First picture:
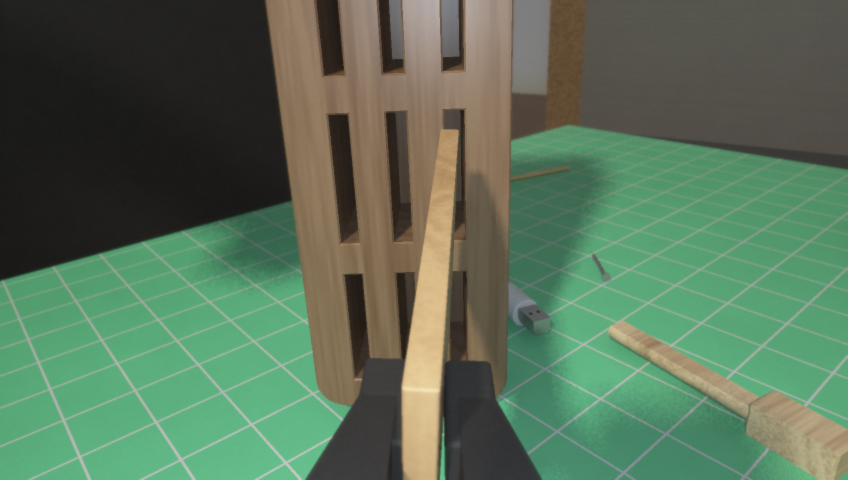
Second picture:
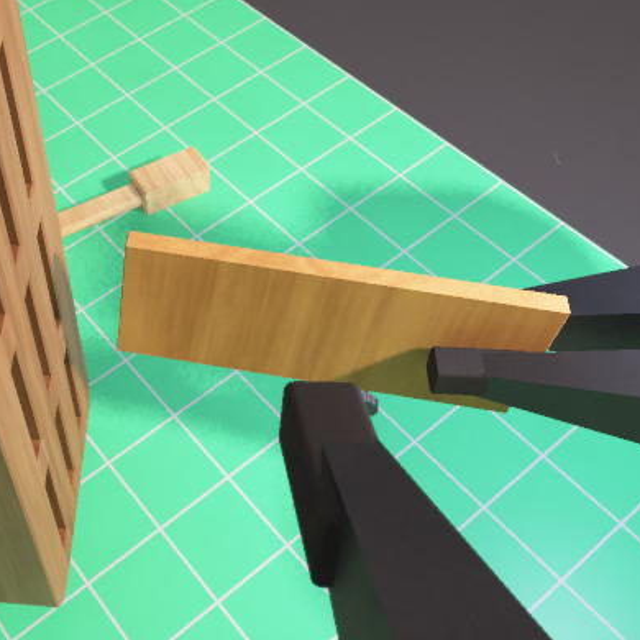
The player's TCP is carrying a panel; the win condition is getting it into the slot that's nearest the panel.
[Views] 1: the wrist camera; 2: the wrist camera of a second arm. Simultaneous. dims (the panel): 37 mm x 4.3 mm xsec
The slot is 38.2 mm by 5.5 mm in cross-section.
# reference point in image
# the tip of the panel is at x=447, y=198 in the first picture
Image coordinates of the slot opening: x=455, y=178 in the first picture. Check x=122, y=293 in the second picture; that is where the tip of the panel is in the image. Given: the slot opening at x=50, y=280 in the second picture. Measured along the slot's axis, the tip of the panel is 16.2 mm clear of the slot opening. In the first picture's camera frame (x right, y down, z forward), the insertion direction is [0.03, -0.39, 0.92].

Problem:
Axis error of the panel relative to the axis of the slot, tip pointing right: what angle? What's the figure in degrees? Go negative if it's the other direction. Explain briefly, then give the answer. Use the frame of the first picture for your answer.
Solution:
Tip at x=447, y=198
50 mm back along its center line: x=436, y=316
If it were straight, that would be at x=452, y=289
The difference has a component of 18.2 px left
At about 5.51 px/mm, that's 18.2 / 5.51 = 3.3 mm
Its back end leans asin(3.3 / 50) = 4° that way, so its tip points right
So: 4
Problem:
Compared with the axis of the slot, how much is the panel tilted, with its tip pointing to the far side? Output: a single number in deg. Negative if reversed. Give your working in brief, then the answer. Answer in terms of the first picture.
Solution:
If it were straight, the panel would be seen about 19° from end-on
It's seen about 26° from end-on
Its back end leans 26 - 19 = 7° to the far side, so its tip points to the near side
So: -7
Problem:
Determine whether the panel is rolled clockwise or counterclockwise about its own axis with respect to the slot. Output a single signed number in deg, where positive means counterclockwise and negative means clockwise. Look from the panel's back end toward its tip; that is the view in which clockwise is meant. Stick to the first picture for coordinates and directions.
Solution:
-3
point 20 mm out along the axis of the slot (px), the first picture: x=458, y=202
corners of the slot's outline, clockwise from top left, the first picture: x=444, y=110, x=464, y=110, x=466, y=240, x=447, y=241
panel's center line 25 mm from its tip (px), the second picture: x=235, y=311
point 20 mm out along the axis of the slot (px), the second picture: x=140, y=284
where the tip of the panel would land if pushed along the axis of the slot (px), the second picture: x=49, y=290
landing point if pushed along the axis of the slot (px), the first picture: x=446, y=179
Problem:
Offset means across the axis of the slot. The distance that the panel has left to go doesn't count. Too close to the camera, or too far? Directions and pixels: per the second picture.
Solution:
Too close.
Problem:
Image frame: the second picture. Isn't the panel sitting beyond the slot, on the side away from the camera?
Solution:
No
